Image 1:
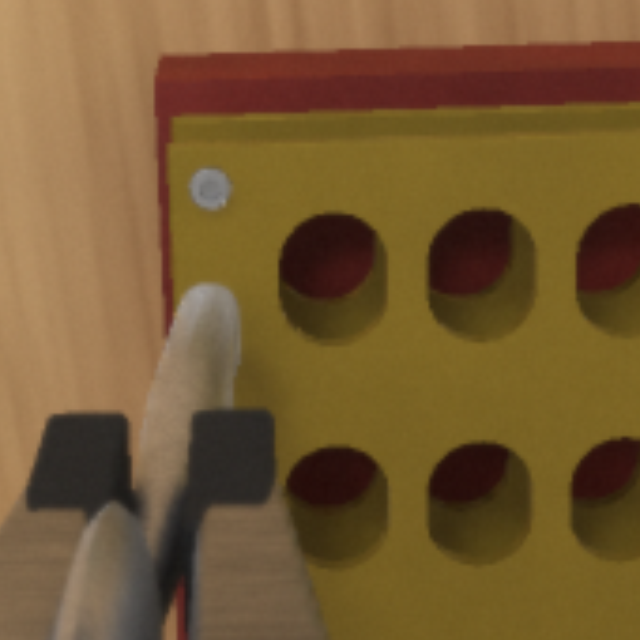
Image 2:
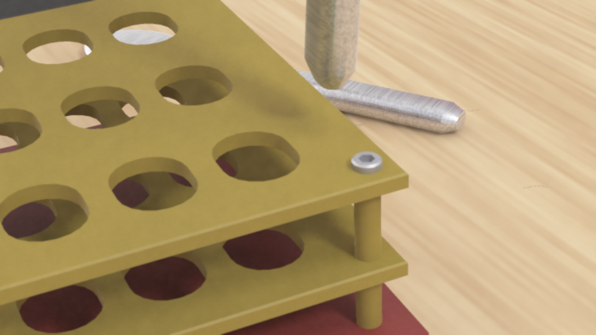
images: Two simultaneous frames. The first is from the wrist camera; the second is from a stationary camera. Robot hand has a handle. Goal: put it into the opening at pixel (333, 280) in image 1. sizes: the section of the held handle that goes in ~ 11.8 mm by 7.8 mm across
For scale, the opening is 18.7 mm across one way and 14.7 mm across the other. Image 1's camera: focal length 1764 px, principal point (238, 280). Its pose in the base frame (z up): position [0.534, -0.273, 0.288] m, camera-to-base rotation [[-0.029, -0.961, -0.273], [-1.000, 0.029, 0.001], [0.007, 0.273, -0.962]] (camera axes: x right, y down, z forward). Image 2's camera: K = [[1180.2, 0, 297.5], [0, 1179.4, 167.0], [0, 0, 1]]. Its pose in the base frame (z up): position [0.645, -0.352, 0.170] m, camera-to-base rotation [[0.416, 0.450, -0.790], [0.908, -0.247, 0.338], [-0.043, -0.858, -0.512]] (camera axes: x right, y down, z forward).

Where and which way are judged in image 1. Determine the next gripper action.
Swing the handle's tail end 2° to the right and 4° away from the viewer, pivoting on its leading end. Shift the handle 16.4 mm to the right. Then push it straight in.
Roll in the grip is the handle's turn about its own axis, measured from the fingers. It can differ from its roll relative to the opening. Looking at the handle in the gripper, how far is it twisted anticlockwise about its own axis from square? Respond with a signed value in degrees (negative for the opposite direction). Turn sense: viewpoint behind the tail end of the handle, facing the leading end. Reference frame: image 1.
1
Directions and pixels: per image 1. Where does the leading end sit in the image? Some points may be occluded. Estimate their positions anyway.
(211, 321)
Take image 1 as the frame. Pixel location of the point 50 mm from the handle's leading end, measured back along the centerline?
(183, 435)
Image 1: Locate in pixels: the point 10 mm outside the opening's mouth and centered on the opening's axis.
(338, 301)
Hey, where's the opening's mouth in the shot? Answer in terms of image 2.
(255, 155)
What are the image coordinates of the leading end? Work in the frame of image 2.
(329, 80)
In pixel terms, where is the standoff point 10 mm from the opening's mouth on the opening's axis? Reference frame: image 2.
(252, 107)
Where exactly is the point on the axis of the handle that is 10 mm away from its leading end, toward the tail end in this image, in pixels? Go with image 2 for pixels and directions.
(331, 32)
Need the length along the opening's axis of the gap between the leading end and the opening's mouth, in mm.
10.4 mm
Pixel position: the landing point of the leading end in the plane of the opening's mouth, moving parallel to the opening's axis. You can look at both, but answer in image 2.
(330, 129)
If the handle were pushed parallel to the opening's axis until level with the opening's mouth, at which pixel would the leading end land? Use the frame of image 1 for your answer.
(212, 298)
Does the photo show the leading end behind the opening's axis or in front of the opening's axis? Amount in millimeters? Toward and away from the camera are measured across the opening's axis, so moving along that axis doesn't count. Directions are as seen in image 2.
behind, 8.3 mm
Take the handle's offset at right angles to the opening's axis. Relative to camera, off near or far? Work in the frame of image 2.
Far
